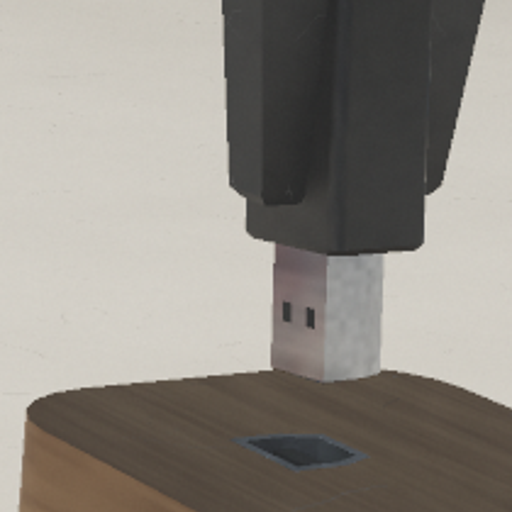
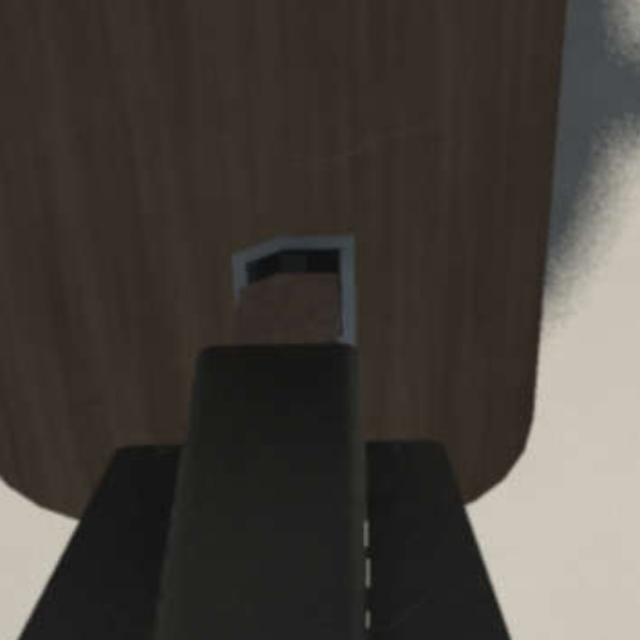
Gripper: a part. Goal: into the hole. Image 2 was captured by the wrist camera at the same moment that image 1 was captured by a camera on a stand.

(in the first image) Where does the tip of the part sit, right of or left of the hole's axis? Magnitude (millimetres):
Right, 1.6 mm
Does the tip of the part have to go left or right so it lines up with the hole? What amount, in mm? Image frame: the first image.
Left, 1.6 mm
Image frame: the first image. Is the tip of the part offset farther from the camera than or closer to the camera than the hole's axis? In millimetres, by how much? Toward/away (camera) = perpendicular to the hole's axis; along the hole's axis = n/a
Closer, 2.3 mm
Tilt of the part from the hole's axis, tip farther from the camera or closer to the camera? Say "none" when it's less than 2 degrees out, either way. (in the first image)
Closer
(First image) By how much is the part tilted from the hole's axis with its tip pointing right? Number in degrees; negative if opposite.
3
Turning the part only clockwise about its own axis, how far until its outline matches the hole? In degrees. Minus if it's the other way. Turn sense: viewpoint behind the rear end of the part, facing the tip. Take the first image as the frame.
0
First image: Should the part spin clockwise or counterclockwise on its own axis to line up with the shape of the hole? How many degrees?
0 degrees
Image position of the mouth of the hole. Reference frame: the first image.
(304, 450)
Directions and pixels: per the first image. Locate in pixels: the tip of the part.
(328, 373)
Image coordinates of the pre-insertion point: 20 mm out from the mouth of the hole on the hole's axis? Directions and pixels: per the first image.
(323, 239)
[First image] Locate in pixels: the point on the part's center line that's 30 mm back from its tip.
(339, 44)
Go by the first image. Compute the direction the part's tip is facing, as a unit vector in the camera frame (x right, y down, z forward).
[-0.02, 0.99, 0.15]
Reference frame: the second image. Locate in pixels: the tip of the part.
(290, 316)
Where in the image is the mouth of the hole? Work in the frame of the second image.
(294, 293)
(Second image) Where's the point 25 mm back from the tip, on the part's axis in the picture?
(276, 572)
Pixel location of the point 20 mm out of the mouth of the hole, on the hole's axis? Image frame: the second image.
(283, 442)
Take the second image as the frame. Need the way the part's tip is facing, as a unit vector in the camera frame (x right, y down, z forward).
[0.00, -0.60, 0.80]
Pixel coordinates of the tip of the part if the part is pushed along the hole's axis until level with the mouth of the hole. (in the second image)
(294, 263)
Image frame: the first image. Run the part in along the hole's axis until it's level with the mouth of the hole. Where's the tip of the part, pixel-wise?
(320, 459)
